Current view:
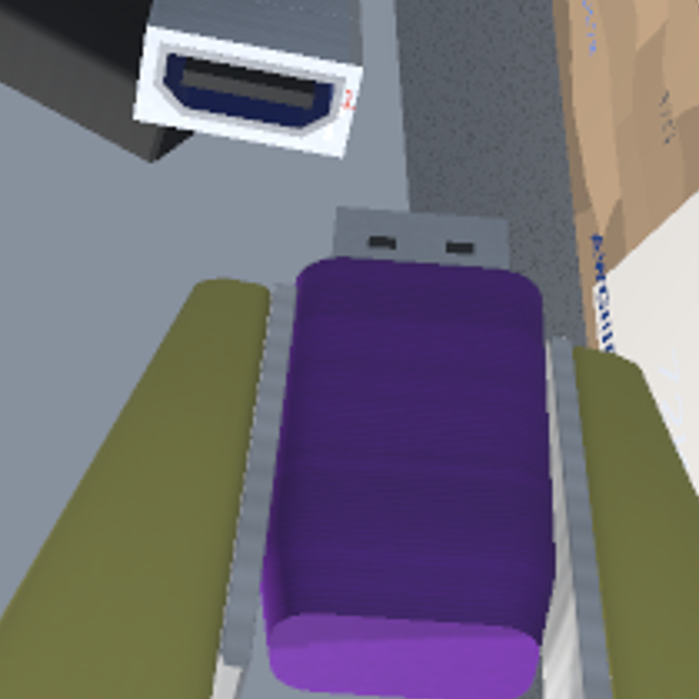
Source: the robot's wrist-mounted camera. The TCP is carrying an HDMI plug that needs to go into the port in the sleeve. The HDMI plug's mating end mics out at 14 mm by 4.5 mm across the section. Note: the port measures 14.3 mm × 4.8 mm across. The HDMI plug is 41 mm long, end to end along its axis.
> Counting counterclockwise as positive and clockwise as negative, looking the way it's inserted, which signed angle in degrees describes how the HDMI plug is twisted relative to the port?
9°

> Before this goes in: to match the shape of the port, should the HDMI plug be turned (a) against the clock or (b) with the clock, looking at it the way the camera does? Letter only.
b

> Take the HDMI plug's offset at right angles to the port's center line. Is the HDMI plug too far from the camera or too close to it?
Too far from the camera, by 7.9 mm.

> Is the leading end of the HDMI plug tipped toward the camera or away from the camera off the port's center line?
Toward

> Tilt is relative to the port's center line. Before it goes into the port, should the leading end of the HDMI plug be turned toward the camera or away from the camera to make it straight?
away

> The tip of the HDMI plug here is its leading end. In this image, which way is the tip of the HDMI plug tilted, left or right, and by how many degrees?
Right, 4 degrees

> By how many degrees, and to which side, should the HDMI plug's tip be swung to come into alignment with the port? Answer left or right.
4 degrees, left

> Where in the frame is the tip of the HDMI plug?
(420,231)

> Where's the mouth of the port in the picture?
(247,93)

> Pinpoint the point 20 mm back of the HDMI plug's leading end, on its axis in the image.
(413,411)

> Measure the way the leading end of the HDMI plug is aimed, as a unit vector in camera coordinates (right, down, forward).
[0.03, -0.68, 0.73]

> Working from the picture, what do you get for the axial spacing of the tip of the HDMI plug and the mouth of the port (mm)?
9.7

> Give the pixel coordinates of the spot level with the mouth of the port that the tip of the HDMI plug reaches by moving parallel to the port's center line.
(414,175)

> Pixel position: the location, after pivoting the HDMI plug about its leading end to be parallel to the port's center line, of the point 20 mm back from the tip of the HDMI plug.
(435,374)
